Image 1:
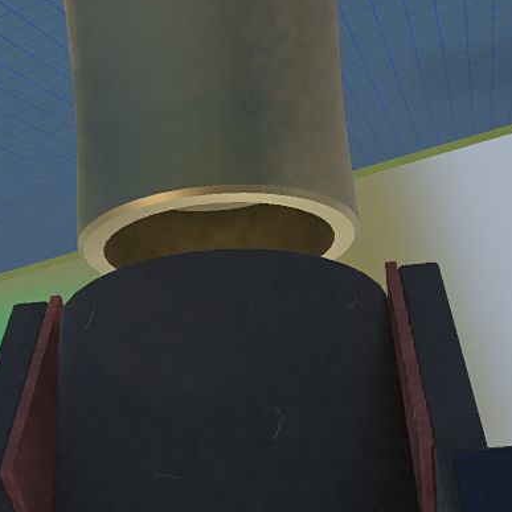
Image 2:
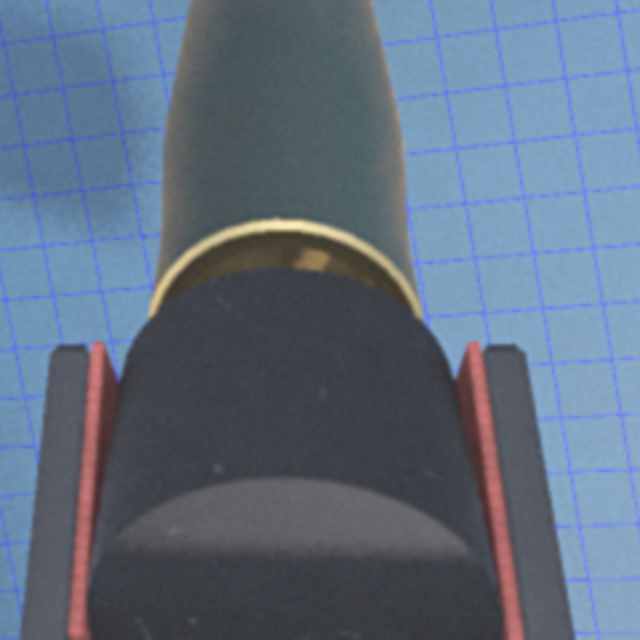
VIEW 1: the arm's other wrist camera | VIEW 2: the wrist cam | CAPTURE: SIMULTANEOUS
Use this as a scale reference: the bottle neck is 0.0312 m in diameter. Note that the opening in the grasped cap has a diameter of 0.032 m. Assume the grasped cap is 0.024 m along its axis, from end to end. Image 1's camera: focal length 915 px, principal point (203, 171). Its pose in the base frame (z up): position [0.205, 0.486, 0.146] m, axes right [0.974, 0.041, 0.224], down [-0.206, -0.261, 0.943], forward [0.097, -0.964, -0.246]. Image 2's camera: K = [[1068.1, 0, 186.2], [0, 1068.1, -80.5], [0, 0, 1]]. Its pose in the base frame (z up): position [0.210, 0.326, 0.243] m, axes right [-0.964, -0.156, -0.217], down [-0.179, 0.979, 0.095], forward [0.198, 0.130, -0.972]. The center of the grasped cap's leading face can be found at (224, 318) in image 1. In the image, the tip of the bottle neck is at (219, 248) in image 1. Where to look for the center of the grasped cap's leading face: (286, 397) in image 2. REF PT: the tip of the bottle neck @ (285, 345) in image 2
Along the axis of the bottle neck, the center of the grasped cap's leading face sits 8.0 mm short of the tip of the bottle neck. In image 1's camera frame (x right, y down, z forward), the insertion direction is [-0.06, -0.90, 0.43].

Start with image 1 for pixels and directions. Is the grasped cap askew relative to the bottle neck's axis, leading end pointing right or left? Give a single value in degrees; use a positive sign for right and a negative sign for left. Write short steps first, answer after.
Leading end at (224, 318)
10 mm back along its center line: (229, 411)
If it were straight, that would be at (231, 413)
The difference has a component of 1.8 px left
At about 9.81 px/mm, that's 1.8 / 9.81 = 0.2 mm
Its back end leans asin(0.2 / 10) = 1° that way, so its leading end points right
=> 1
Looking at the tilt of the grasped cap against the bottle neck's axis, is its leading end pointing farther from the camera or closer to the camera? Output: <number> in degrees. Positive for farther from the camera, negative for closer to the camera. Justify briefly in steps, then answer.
If it were straight, the grasped cap would be seen about 74° from end-on
It's seen about 69° from end-on
Its back end leans 74 - 69 = 5° closer to the camera, so its leading end points farther from the camera
=> 5
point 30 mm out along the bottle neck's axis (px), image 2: (288, 585)
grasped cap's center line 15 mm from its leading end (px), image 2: (289, 528)
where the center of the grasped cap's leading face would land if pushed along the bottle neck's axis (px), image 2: (285, 345)
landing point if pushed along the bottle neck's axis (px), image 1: (219, 248)
